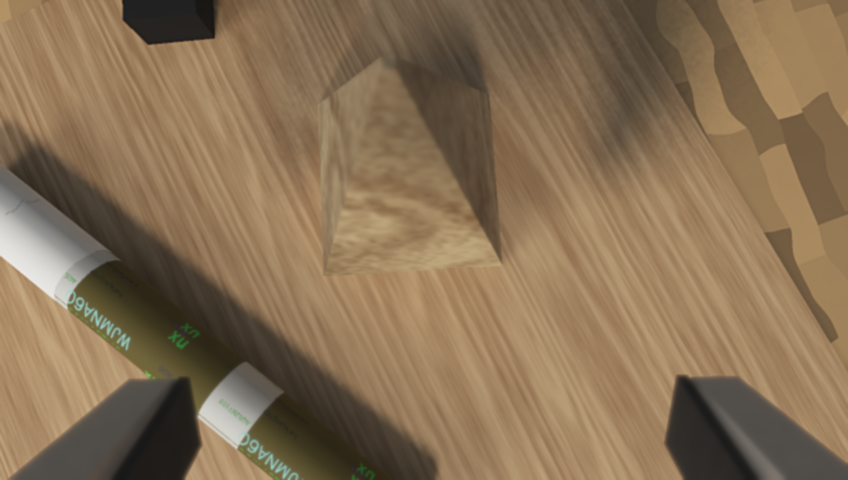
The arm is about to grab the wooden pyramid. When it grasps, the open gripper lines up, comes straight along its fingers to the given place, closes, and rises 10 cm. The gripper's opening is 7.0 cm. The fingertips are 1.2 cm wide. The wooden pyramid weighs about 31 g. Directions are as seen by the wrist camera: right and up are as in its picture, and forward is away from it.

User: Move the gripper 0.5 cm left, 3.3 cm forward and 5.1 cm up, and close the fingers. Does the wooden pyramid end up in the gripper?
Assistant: Yes

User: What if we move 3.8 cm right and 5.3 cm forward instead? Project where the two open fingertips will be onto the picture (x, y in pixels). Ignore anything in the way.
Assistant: (439, 347) and (736, 345)

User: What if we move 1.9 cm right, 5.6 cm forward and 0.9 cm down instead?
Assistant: (363, 383) and (653, 382)

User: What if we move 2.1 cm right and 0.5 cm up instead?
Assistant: (335, 378) and (808, 376)
